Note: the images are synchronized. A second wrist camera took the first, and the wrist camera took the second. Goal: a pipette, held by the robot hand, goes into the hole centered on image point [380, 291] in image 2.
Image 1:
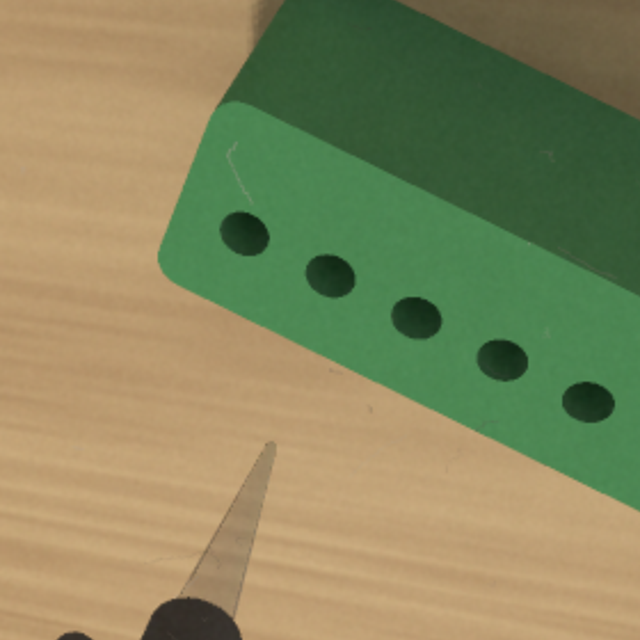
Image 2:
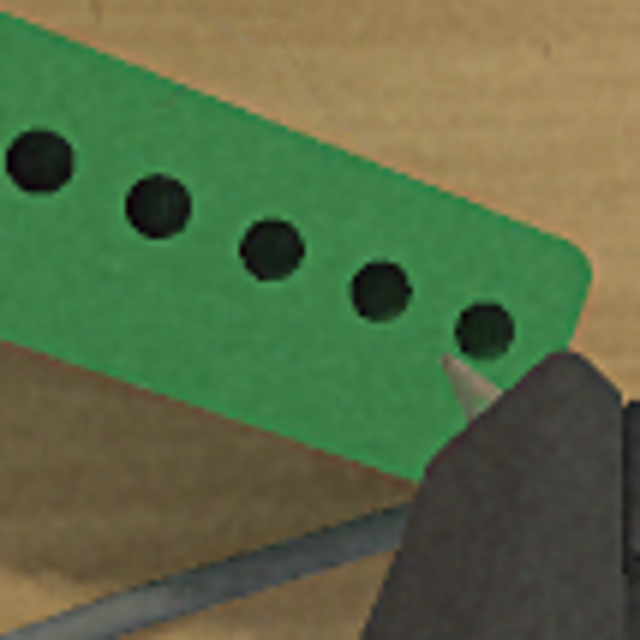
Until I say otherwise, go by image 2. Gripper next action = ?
Tilt the pipette's rear end 5° to the right and 10° toward the top of the picture, pivoting on its tip. Shift the pipette 4.2 mm to the right and 5.3 mm toward the top of the picture. Then guide it straight in.
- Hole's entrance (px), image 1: [330, 276]
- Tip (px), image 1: [271, 445]
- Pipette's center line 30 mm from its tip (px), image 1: [212, 593]
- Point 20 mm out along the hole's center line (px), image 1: [290, 361]
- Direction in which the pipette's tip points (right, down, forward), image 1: [0.25, -0.55, 0.80]
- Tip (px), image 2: [447, 359]
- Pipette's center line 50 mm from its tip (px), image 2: [579, 522]
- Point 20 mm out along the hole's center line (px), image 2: [426, 296]
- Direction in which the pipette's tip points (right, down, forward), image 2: [-0.30, -0.17, 0.94]
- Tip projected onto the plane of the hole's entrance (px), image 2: [345, 338]
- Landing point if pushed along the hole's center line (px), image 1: [360, 248]
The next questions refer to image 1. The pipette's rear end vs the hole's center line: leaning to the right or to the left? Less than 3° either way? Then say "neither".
neither
